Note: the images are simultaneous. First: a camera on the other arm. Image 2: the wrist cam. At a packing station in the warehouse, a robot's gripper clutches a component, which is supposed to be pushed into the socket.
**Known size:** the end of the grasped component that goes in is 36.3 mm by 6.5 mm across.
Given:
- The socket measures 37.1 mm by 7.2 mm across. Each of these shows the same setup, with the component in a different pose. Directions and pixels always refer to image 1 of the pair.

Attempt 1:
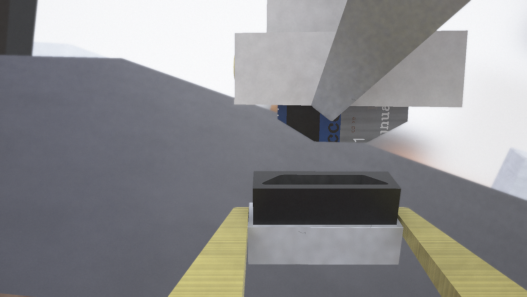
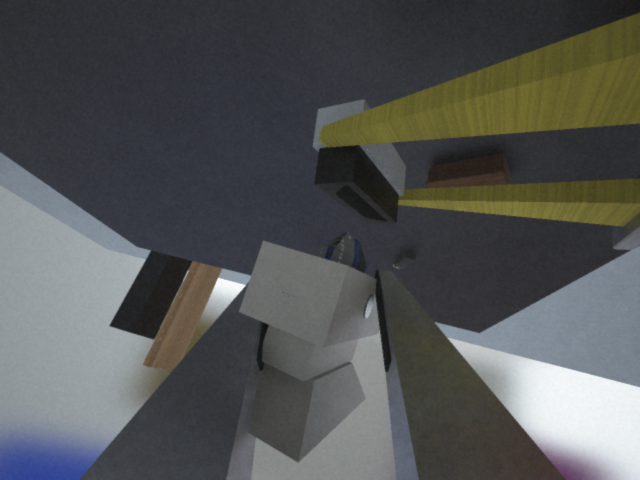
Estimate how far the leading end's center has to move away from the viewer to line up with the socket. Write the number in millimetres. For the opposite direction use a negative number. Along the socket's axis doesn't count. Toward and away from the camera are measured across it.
-1.4
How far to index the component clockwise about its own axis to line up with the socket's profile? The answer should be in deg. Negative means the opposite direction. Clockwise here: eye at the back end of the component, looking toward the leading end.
-8
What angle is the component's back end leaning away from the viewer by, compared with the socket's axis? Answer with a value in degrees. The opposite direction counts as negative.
+12
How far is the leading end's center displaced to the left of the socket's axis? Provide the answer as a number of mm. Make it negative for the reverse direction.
-4.0
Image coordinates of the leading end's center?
x=339, y=141
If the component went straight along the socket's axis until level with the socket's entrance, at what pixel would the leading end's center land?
x=337, y=178

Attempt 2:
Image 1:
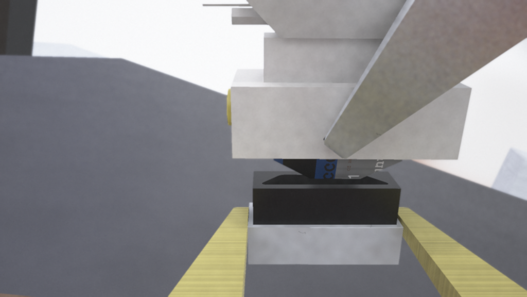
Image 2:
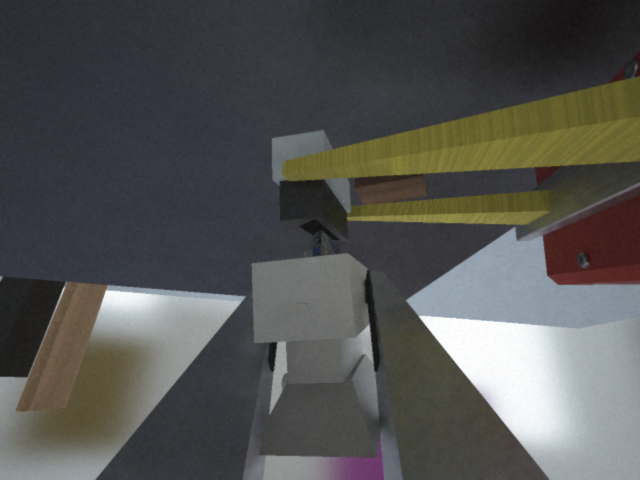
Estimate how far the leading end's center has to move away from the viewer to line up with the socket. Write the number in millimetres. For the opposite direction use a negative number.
+1.1
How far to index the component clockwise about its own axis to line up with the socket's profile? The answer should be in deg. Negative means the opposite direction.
0
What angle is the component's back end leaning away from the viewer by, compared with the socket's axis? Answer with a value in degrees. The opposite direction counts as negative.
-2
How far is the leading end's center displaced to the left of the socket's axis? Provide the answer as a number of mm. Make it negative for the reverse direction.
-3.1
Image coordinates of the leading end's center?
x=334, y=176
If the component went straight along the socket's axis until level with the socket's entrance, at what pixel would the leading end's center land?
x=334, y=181
